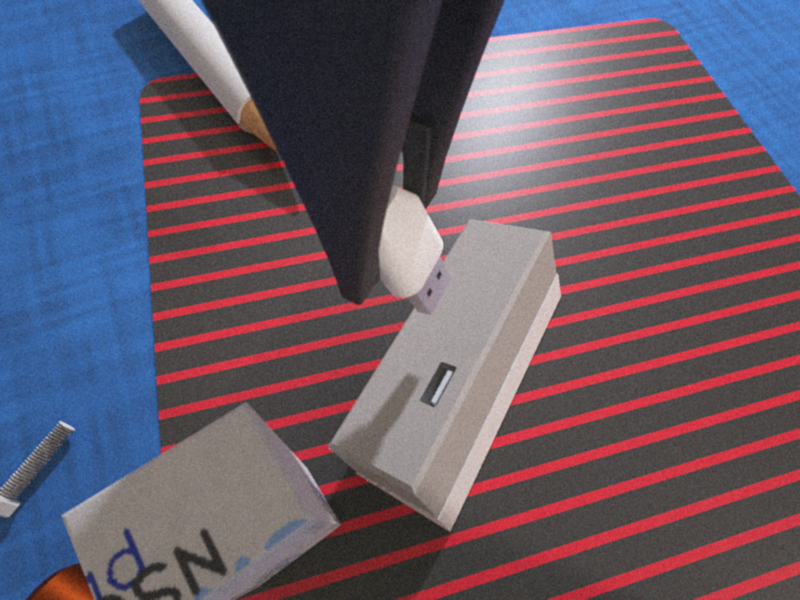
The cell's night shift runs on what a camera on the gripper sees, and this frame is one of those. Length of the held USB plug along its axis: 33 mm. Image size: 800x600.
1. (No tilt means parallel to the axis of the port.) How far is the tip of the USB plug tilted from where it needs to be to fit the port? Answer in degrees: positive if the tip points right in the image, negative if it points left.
+6°
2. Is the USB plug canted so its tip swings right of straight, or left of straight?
Right
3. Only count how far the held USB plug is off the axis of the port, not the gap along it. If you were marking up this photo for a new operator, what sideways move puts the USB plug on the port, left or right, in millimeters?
Left, 9.5 mm
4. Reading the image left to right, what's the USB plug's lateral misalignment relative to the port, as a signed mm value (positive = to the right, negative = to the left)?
+9.5 mm
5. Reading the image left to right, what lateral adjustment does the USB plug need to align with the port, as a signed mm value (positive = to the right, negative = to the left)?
-9.5 mm
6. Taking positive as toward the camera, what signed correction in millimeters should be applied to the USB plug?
+14.7 mm
